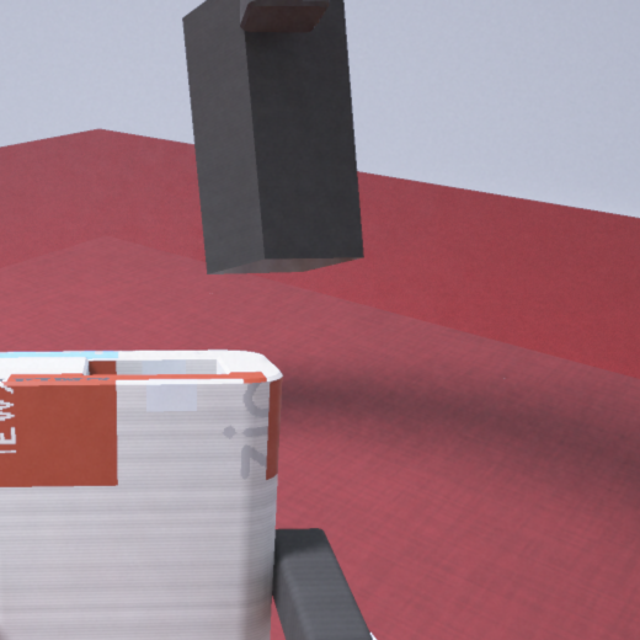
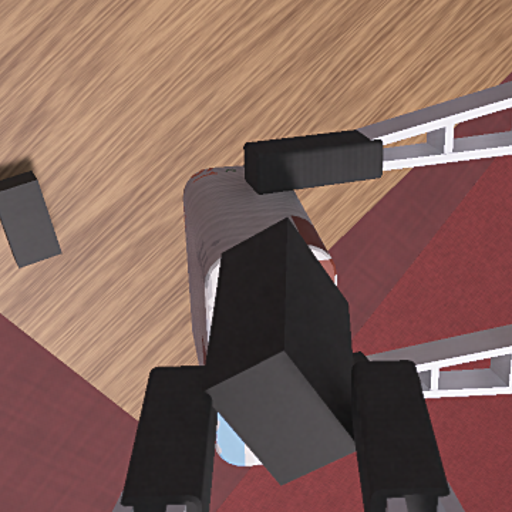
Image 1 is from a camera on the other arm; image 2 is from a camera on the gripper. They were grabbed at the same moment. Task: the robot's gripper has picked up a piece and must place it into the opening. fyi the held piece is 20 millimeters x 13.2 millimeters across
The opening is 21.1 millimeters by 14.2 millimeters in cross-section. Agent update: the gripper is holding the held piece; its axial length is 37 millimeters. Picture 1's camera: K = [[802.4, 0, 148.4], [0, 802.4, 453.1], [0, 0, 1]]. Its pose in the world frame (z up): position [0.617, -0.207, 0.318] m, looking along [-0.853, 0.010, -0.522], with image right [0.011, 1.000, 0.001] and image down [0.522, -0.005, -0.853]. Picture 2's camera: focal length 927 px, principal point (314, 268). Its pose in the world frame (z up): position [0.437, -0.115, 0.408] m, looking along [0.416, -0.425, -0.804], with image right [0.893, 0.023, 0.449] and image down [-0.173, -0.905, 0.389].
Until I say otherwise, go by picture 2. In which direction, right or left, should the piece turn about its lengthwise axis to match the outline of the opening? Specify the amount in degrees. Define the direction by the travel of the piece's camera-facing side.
32° right
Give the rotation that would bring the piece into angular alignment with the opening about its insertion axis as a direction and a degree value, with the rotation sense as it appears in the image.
clockwise 32 deg
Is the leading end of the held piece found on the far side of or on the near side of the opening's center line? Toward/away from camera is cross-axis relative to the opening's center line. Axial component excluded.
Near side
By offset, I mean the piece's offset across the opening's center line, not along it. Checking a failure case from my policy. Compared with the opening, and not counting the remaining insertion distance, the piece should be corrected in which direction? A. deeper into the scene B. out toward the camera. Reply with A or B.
A
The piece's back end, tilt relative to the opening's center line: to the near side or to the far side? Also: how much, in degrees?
2° to the far side
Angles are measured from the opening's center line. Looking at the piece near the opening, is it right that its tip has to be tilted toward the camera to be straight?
No
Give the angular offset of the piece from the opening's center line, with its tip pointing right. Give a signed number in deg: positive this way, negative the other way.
13
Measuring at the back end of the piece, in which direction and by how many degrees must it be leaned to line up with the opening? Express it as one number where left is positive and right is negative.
-13°
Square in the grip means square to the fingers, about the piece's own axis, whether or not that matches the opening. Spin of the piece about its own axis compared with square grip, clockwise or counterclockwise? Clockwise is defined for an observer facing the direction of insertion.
Counterclockwise
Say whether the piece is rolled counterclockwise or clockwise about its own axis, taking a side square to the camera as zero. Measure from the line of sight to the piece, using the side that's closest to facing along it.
Counterclockwise
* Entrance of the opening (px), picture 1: (154, 364)
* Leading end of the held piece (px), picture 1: (285, 266)
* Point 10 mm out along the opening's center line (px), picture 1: (154, 299)
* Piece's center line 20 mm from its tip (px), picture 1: (273, 130)
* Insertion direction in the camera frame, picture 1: [0.00, 0.96, 0.29]
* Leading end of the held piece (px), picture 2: (286, 278)
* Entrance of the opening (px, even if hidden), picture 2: (276, 336)
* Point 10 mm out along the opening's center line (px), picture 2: (286, 363)
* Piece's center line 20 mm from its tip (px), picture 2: (284, 346)
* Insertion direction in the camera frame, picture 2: [-0.21, -0.42, 0.88]
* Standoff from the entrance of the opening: 15 mm
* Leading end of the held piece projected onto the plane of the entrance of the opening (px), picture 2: (271, 244)
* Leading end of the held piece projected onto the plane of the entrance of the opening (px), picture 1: (281, 363)
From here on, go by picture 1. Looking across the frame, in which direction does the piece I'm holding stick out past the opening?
To the right.
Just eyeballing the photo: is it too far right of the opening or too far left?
It's too far right.
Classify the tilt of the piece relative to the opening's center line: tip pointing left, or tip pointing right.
Right
